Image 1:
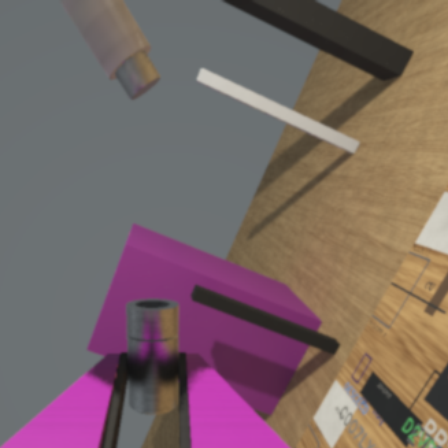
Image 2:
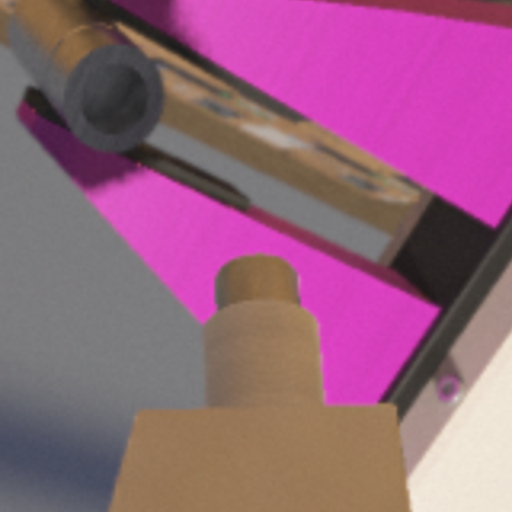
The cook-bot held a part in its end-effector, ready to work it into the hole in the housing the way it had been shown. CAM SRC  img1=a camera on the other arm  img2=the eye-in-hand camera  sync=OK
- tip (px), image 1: (145, 88)
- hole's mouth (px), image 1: (152, 304)
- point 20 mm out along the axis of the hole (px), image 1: (151, 210)
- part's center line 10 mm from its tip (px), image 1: (115, 40)
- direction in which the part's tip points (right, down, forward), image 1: [0.56, 0.79, 0.26]
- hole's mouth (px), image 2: (115, 99)
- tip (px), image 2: (256, 277)
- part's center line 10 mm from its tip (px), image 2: (263, 380)
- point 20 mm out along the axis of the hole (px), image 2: (178, 170)
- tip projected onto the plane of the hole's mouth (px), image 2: (103, 102)
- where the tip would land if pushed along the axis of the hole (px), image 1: (148, 303)

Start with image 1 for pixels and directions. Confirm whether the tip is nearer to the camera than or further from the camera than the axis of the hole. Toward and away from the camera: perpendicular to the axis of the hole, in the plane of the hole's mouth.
further

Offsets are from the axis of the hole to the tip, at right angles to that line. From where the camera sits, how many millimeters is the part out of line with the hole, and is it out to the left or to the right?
1 mm, to the left

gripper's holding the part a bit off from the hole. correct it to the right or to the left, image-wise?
to the right

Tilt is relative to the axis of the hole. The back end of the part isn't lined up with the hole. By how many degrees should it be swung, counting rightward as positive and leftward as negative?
+34°

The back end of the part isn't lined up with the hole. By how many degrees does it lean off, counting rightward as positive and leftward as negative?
-34°

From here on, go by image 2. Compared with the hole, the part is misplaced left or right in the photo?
Left

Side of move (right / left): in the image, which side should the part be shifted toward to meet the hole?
Right
